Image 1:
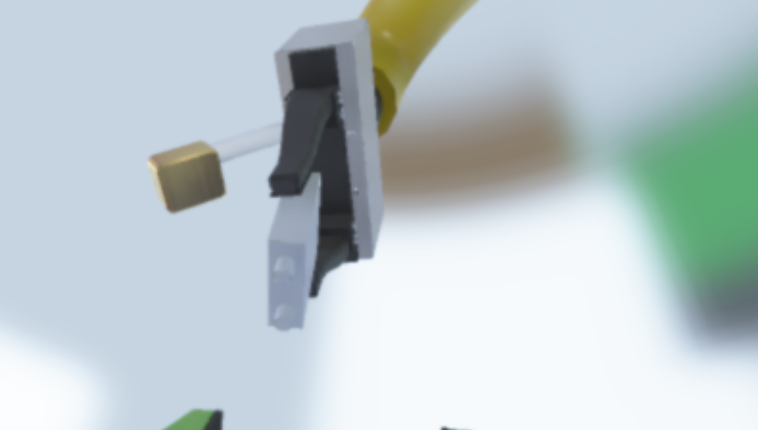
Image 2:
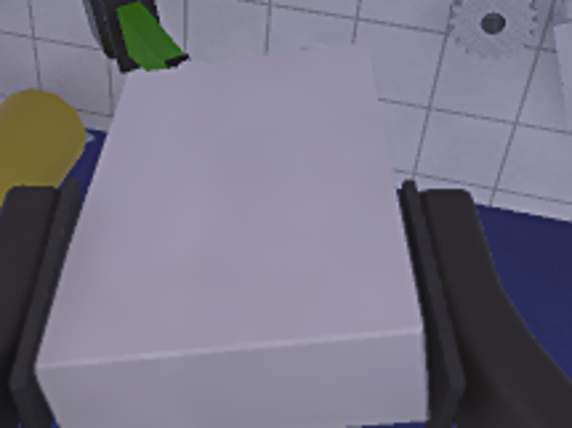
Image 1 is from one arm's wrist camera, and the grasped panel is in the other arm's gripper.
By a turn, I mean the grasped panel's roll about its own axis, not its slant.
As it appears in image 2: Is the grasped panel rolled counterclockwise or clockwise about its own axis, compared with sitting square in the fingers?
Counterclockwise
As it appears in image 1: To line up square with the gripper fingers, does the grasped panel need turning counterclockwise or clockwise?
Counterclockwise
